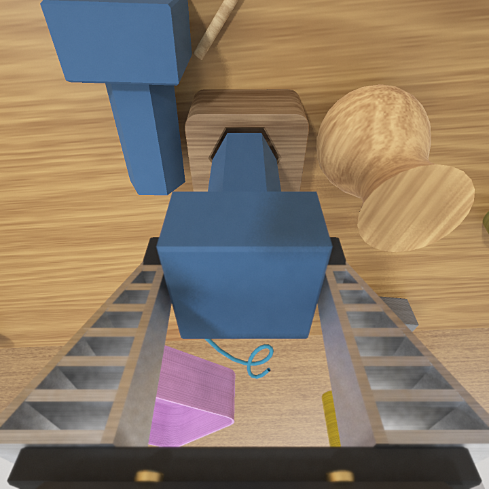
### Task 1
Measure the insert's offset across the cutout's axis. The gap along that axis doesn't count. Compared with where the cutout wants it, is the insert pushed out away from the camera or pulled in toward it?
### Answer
Pulled in
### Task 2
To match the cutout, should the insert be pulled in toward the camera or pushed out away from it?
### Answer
Pushed out
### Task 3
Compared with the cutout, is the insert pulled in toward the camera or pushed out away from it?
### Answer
Pulled in
